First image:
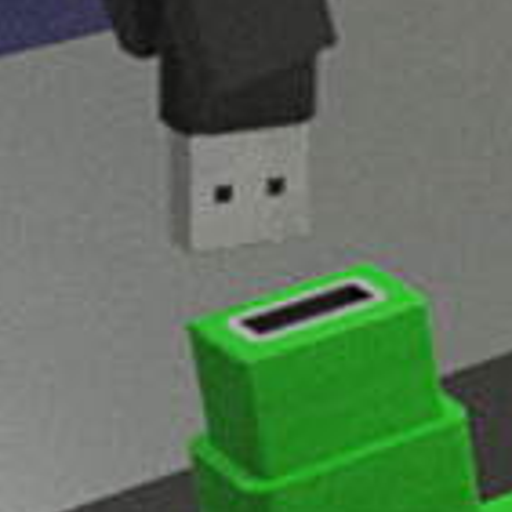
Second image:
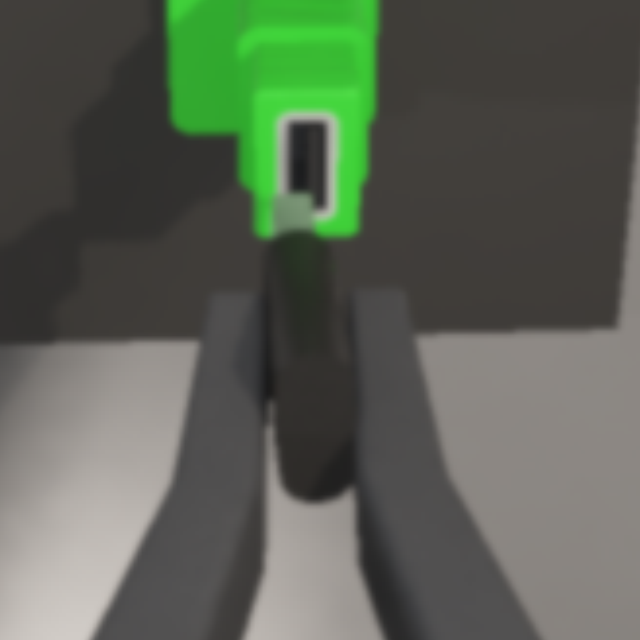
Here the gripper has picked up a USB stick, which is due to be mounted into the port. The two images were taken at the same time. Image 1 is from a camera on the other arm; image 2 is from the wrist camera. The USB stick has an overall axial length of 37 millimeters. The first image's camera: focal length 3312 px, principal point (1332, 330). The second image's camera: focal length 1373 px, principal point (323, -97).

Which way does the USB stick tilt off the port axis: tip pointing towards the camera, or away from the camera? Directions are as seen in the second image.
away
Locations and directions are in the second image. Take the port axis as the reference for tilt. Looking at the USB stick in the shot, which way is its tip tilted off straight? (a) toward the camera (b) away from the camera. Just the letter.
b
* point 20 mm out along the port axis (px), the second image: (313, 269)
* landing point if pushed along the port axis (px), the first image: (252, 318)
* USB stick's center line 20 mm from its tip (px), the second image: (303, 331)
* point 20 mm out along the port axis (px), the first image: (273, 118)
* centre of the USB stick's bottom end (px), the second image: (291, 242)
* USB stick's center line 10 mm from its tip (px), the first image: (238, 139)
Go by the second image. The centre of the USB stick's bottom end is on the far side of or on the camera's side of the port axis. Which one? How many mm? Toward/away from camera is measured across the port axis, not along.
5 mm to the far side
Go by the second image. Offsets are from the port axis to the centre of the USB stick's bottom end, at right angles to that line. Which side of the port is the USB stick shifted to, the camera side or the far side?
The far side, 5 mm.
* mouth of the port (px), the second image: (307, 166)
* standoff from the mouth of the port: 8 mm
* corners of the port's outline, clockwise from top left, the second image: (286, 120), (328, 120), (327, 211), (286, 211)
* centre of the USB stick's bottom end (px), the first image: (237, 238)
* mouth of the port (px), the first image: (307, 309)
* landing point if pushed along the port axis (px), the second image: (289, 201)
